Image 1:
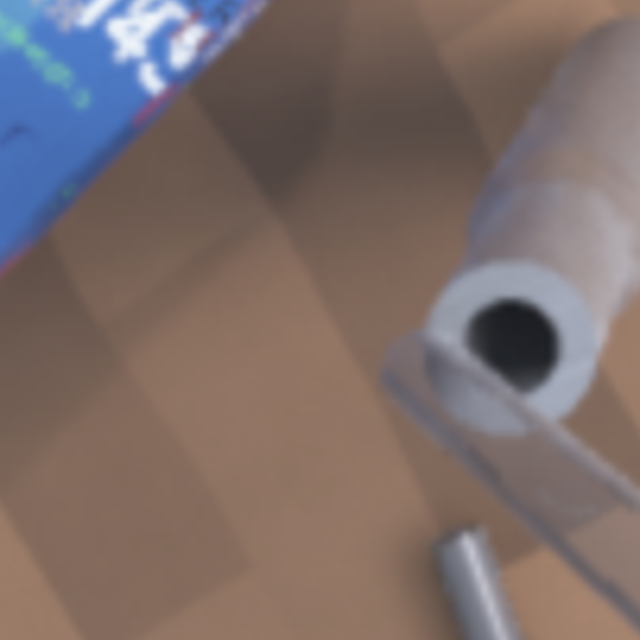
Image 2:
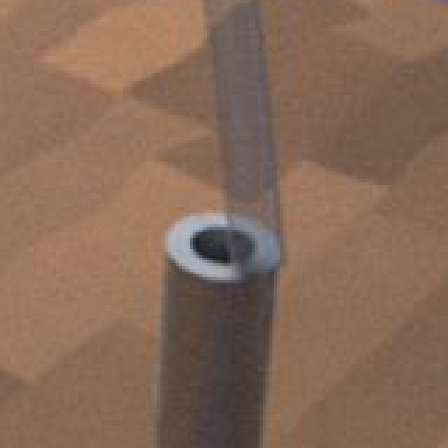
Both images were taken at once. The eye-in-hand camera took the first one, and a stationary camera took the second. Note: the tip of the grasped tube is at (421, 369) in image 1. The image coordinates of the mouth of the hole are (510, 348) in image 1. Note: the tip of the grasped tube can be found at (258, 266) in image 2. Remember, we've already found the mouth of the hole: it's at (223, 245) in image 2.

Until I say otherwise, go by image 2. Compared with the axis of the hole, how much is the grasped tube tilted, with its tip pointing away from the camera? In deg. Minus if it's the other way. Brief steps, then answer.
If it were straight, the grasped tube would be seen about 54° from end-on
It's seen about 73° from end-on
Its tail end leans 73 - 54 = 19° farther from the camera, so its tip points closer to the camera
Final answer: -19
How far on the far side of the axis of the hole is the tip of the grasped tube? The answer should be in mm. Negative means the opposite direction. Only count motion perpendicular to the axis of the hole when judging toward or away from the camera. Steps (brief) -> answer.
Image 2: tip at (258, 266), hole at (223, 245)
Image 1: tip at (421, 369), hole at (510, 348)
Let g be the gap along the axis, d the offset away from image 2's camera, and s the offset to the right in image 2
s ≈ 4.0 mm
In image 2 it looks -1.8 mm out along the axis: 0.81 g + 0.58 d - 0.01 s = -1.8
In image 1 it looks -5.1 mm across the axis (right is positive): 1.0 d - 0.08 s = -5.1
Solving: g = 1.2 mm, d = -4.8 mm
Final answer: -4.8
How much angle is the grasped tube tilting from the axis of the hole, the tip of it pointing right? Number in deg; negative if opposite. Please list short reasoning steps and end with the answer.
Tip at (258, 266)
20 mm back along its center line: (239, 85)
If it were straight, that would be at (273, 109)
The difference has a component of 35.8 px left
At about 9.58 px/mm, that's 35.8 / 9.58 = 3.7 mm
Its tail end leans asin(3.7 / 20) = 11° that way, so its tip points right
Final answer: +11
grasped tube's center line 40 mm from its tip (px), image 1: (582, 510)
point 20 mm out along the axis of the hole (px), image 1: (477, 419)
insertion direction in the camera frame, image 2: [-0.01, 0.90, 0.44]
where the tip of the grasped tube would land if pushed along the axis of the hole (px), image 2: (257, 275)
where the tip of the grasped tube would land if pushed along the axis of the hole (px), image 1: (423, 365)
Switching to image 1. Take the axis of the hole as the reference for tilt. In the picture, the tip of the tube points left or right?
left
